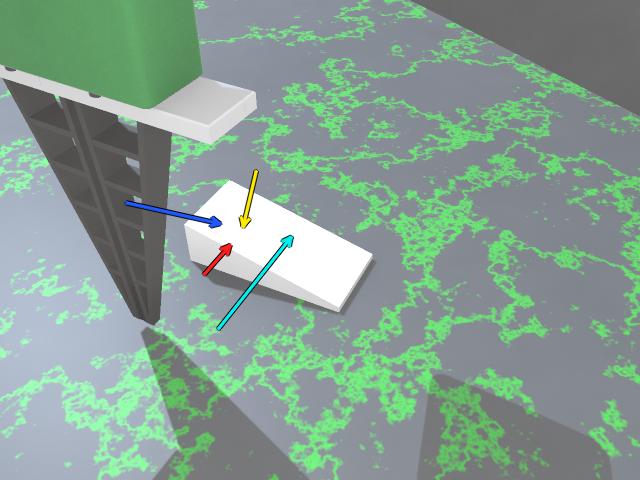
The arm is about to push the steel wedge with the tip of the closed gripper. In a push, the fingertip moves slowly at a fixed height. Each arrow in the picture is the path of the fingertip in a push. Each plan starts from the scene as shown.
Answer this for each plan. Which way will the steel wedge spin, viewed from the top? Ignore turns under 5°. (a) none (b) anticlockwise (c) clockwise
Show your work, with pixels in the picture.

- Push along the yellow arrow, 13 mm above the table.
Center of mass: (262, 241)
Path: (256, 171) to (243, 226)
Looking along the push, its line passes 9 mm right of the center of mass.
Pushing on the right turns it counterclockwise.
Answer: b

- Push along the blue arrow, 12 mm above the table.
Center of mass: (262, 241)
Path: (126, 202) to (219, 223)
Looking along the push, its line passes 1 mm left of the center of mass.
That leaves almost no lever to turn it.
Answer: a
